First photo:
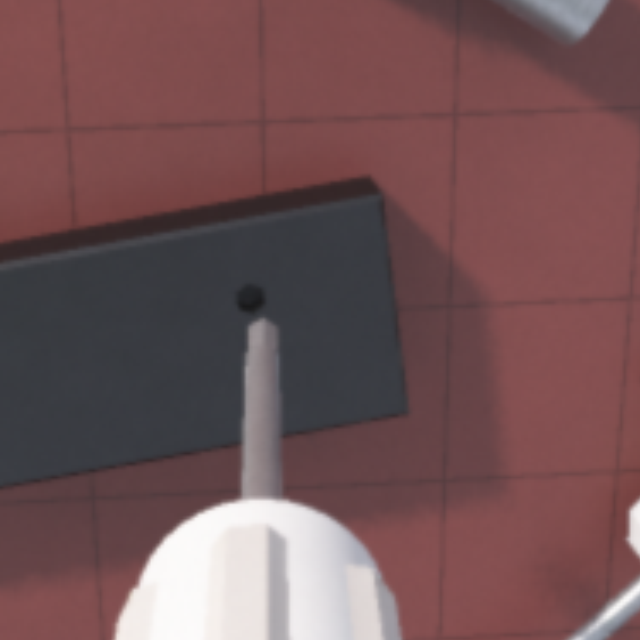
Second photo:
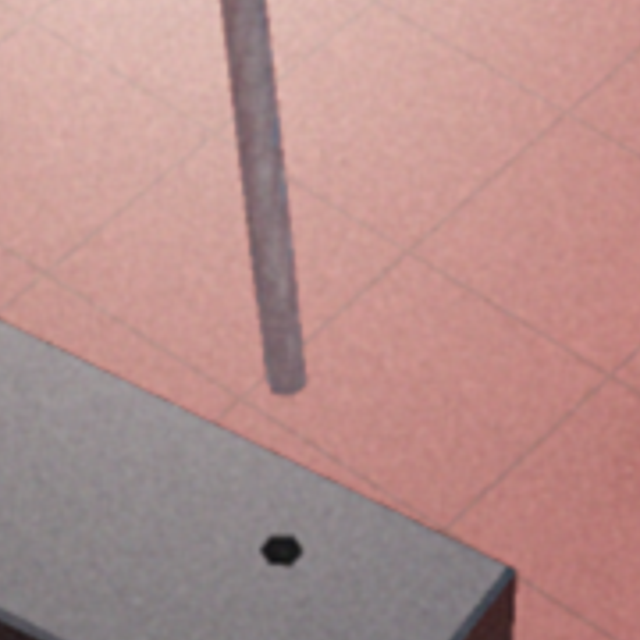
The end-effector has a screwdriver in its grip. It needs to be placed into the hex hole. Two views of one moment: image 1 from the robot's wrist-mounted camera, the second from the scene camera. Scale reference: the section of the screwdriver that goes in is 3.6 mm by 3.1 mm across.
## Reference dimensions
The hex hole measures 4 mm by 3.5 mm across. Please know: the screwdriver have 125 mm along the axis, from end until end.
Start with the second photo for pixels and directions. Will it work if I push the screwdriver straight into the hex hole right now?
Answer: Not yet. Tilt the screwdriver's back end 4 degrees right and 3 degrees to the near side, pivoting on its leading end. Roll it 11 degrees counterclockwise, as seen from its back end. Shift the screwdriver 0.7 mm left and 1.1 mm to the near side. Then guide it straight in.

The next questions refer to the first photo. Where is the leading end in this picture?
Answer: (262, 333)

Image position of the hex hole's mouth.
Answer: (250, 298)

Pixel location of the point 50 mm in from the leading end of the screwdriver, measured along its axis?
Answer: (262, 493)

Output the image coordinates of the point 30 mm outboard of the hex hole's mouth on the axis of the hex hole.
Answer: (272, 369)

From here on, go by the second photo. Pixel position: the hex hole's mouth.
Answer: (281, 550)

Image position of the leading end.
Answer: (287, 384)

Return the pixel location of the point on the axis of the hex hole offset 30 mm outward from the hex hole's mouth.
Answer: (277, 313)

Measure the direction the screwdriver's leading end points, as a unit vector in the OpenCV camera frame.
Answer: [0.05, 0.61, 0.79]

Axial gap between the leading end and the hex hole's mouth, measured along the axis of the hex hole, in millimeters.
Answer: 20.2 mm

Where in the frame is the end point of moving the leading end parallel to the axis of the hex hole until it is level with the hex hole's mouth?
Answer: (289, 540)

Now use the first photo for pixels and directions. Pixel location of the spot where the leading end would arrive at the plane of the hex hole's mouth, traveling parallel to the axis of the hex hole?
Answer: (248, 288)

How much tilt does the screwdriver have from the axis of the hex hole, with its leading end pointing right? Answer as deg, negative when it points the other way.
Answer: 5

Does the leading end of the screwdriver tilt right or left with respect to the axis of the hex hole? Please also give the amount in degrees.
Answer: right, 5 degrees
